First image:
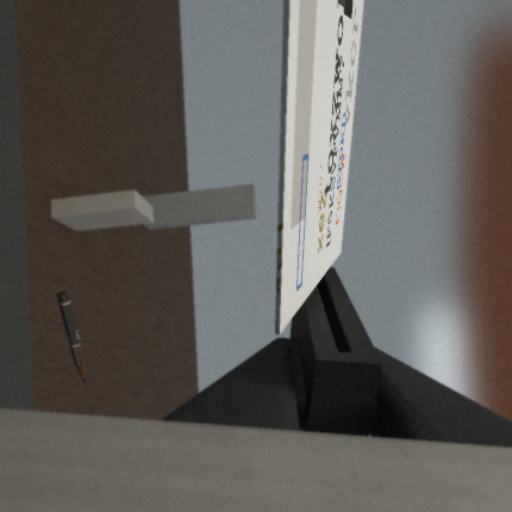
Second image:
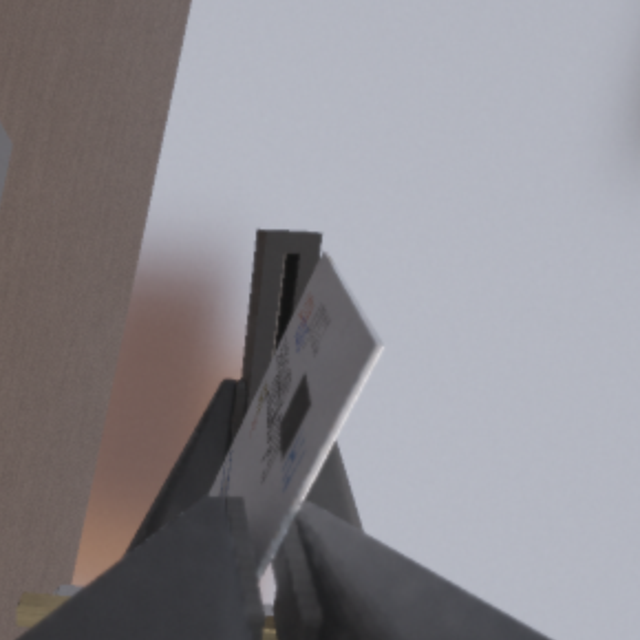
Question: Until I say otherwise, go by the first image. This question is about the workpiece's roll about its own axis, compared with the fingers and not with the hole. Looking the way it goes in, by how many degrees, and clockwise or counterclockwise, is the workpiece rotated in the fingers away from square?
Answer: It's rotated 18° clockwise away from square.
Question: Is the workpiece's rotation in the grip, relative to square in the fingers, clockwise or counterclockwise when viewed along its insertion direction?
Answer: Clockwise
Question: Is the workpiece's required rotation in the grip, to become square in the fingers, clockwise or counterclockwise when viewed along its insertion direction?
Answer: Counterclockwise
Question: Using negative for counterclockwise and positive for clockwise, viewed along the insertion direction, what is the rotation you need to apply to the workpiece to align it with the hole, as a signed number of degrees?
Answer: -18°
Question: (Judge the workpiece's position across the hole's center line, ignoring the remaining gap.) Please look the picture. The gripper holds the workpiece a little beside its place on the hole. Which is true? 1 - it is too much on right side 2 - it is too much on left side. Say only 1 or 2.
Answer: 2
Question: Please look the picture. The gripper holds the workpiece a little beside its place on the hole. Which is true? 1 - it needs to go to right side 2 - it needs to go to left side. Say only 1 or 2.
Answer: 1
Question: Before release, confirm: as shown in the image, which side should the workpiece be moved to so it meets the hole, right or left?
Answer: Right
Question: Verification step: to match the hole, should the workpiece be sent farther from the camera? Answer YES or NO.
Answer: NO
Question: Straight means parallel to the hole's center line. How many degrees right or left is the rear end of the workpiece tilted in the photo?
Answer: 3° left.
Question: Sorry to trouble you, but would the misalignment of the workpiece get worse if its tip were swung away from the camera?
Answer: Yes
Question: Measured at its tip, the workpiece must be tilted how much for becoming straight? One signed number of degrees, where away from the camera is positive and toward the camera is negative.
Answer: -4°
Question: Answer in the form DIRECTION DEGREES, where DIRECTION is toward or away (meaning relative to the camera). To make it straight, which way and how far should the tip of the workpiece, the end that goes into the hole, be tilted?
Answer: toward 4
